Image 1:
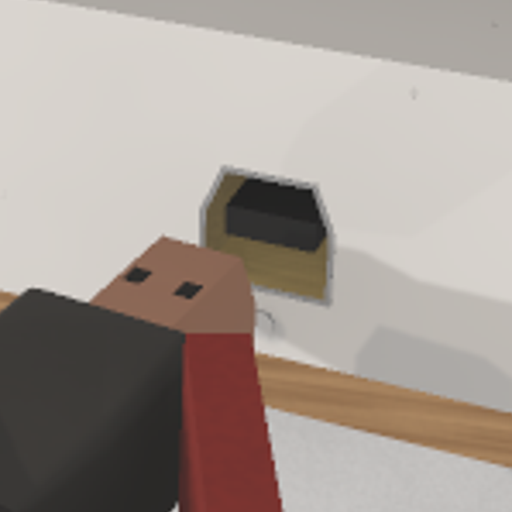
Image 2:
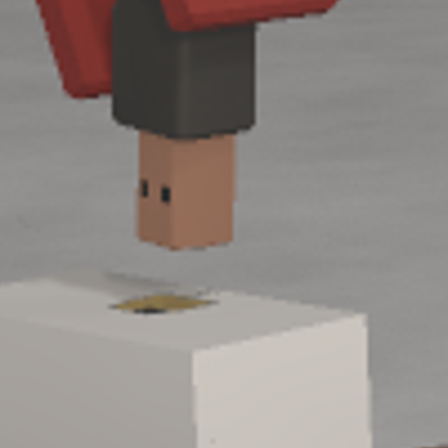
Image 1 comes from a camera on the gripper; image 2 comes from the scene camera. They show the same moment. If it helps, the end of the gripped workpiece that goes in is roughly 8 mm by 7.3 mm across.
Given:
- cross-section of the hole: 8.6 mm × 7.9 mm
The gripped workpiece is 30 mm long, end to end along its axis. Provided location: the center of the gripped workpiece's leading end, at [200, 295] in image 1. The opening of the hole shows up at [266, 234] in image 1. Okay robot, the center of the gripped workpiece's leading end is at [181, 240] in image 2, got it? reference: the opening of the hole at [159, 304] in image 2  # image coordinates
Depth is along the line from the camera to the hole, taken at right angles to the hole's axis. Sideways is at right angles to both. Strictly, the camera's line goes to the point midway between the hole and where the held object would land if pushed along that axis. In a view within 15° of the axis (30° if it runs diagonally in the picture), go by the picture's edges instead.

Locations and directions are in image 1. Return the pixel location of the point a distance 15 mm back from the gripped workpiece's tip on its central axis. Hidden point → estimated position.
[87, 407]
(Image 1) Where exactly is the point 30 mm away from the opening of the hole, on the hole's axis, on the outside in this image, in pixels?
[90, 474]
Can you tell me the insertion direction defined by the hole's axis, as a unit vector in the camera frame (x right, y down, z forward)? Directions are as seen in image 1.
[0.41, -0.28, 0.87]
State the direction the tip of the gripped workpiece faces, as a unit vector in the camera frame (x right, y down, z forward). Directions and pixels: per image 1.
[0.50, -0.27, 0.83]
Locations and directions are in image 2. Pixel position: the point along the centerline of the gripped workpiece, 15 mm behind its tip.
[183, 97]
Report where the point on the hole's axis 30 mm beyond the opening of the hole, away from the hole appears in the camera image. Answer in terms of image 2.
[142, 15]
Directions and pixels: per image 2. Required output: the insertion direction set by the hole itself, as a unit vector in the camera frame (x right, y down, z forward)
[0.05, 0.96, 0.28]
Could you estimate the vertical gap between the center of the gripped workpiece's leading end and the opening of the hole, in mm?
6.7
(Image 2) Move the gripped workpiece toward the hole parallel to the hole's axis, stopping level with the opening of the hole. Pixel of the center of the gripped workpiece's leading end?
[185, 304]
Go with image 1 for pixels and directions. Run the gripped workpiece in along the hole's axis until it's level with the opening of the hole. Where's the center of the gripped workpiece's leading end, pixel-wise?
[234, 250]
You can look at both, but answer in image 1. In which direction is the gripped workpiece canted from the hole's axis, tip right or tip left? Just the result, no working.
Right
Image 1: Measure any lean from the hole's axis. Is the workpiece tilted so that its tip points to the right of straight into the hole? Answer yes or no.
yes
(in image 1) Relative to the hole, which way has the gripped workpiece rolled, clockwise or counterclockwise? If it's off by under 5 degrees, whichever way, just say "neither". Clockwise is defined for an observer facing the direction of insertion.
neither
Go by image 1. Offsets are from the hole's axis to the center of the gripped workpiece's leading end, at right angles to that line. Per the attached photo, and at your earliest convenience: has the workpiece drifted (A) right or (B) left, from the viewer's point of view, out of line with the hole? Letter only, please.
B
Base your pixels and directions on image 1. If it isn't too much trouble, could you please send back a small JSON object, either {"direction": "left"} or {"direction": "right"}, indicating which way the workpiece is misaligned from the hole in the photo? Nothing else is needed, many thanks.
{"direction": "left"}
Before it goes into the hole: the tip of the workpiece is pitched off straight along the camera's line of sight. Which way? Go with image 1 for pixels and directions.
Toward the lens
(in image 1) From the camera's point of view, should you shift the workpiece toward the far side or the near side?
The near side
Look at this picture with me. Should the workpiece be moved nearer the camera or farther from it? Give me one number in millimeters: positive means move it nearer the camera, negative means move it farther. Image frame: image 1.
+2.5 mm
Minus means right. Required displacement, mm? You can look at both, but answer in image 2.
2.7 mm
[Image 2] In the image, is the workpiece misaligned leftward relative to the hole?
No
